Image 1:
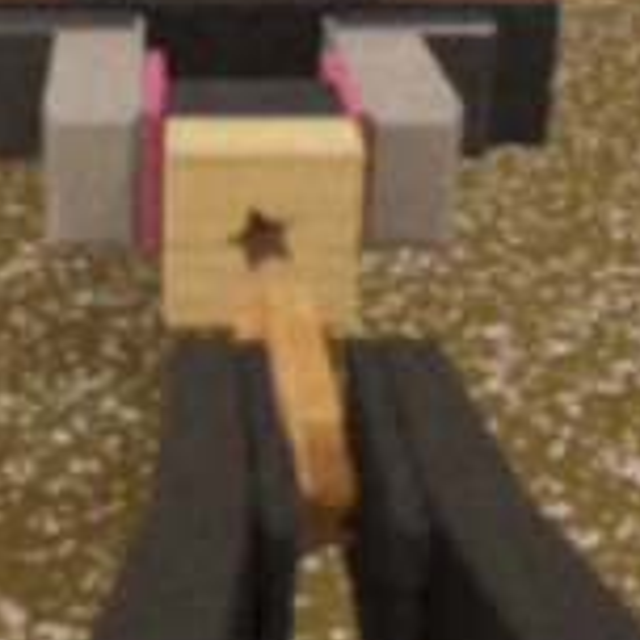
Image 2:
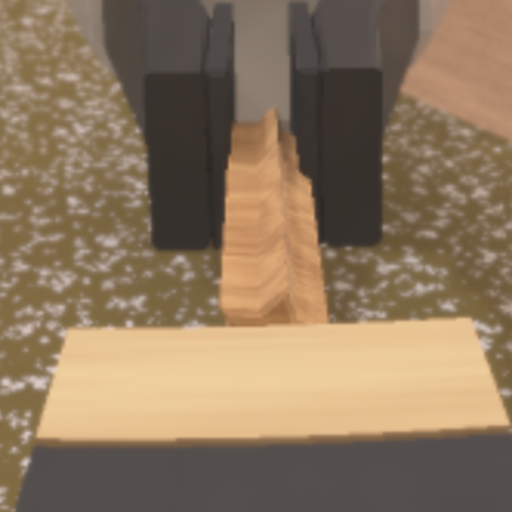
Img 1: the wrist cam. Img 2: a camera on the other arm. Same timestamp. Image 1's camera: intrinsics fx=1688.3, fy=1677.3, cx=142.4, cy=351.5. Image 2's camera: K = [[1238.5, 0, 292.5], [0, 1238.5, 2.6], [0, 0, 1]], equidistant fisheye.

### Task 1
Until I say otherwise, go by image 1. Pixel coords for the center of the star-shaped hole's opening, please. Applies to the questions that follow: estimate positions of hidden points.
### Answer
[262, 240]
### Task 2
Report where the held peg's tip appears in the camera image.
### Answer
[274, 304]
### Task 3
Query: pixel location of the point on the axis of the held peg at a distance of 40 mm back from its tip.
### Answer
[310, 505]
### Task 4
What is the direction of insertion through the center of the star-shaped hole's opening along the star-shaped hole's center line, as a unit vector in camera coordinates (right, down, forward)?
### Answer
[0.00, -0.42, 0.91]
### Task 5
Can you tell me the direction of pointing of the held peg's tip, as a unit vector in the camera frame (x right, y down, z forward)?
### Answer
[0.00, -0.42, 0.91]
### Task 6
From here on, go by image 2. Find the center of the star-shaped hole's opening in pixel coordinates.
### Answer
[274, 484]
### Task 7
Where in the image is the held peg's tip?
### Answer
[270, 340]
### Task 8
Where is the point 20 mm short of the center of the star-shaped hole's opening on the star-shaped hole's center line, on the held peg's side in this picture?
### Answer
[269, 324]
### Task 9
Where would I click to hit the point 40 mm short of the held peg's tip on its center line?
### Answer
[264, 151]
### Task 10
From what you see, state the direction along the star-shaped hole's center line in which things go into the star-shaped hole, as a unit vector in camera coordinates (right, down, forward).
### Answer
[0.03, 0.20, -0.98]
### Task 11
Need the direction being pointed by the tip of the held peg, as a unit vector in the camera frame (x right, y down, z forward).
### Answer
[0.03, 0.21, -0.98]
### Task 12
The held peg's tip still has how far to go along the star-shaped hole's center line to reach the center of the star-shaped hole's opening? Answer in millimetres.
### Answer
17.6 mm
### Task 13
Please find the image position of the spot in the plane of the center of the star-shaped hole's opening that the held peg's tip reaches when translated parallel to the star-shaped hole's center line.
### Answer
[274, 484]
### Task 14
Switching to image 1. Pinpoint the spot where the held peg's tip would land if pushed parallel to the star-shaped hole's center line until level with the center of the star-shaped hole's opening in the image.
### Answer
[262, 240]
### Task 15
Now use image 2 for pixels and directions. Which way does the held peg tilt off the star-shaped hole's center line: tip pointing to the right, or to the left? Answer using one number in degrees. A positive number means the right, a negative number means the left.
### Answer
0
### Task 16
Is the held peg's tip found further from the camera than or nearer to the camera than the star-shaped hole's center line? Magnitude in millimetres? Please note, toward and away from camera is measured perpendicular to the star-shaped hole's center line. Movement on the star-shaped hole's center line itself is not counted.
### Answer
0.0 mm
